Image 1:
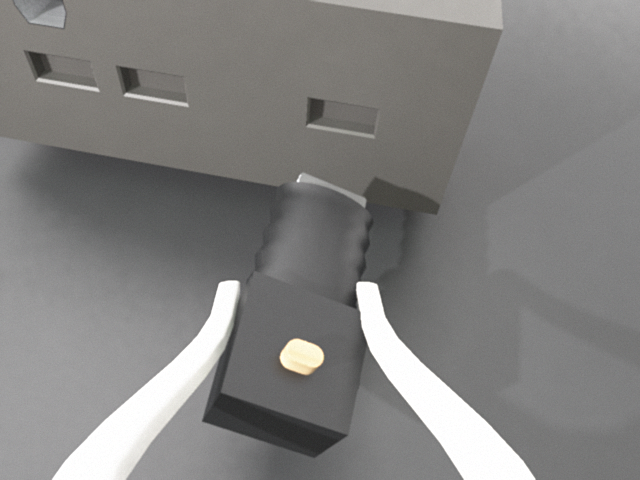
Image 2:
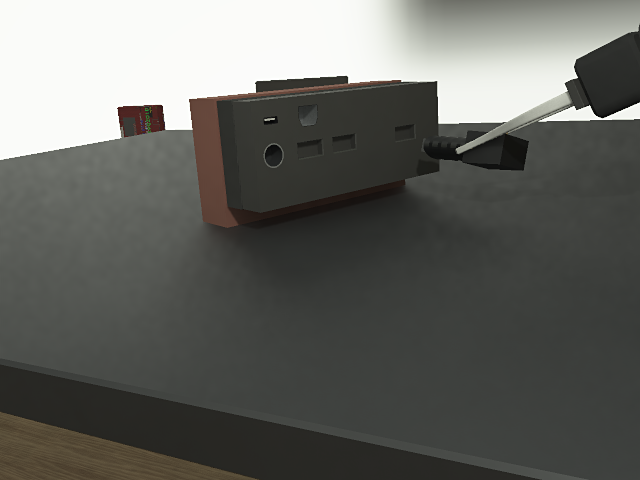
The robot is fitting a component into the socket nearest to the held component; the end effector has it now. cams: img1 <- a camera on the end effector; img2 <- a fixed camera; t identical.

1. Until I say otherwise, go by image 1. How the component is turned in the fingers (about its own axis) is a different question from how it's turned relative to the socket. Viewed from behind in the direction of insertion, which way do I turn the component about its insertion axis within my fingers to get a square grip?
Anticlockwise
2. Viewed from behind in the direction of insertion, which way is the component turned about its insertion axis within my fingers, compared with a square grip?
Clockwise
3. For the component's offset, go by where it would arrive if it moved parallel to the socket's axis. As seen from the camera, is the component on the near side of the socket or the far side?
far
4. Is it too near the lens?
No
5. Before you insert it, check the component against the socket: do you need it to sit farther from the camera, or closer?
Closer
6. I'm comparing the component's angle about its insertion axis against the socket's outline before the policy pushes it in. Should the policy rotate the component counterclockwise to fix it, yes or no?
Yes.
